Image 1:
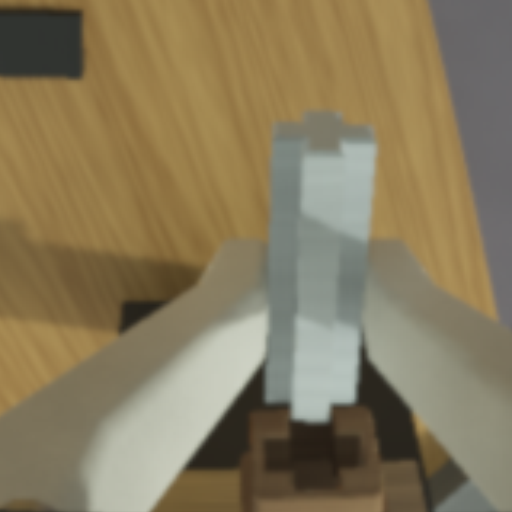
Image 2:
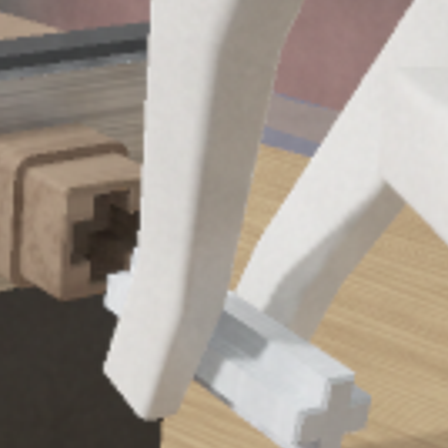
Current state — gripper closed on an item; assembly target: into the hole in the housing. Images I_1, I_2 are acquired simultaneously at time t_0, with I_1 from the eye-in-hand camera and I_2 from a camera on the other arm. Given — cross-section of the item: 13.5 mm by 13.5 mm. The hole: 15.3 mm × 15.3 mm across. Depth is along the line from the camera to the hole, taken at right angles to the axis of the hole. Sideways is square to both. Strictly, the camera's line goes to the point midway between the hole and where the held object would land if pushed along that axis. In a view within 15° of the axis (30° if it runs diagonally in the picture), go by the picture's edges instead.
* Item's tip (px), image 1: (309, 393)
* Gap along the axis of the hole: 7.4 mm
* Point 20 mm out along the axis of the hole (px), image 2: (191, 282)
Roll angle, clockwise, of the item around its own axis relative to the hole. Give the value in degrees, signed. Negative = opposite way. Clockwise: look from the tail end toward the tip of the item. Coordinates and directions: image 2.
3
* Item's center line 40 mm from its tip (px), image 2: (310, 405)
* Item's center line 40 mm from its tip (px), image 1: (322, 162)
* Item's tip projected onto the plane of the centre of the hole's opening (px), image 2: (111, 267)
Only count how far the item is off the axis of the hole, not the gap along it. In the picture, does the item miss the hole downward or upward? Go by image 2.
It misses downward in the picture.
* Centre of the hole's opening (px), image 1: (314, 451)
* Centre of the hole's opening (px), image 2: (111, 237)
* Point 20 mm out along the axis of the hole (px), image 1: (315, 354)
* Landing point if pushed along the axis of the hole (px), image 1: (309, 427)
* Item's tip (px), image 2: (139, 283)
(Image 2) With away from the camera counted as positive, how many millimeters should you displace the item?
-3.2 mm
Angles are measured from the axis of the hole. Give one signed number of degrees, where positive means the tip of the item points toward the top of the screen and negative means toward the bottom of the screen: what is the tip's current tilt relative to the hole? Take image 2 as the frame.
4
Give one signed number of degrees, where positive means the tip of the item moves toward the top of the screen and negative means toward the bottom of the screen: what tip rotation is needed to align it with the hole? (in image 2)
-4
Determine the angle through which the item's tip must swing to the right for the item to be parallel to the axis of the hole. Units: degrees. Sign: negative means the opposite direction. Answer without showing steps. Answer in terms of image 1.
2
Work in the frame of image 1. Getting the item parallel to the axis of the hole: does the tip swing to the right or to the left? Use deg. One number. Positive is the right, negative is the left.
2
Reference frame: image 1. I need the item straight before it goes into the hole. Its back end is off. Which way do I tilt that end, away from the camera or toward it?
Toward the camera.
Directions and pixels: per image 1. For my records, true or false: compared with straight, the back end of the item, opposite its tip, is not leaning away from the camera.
False
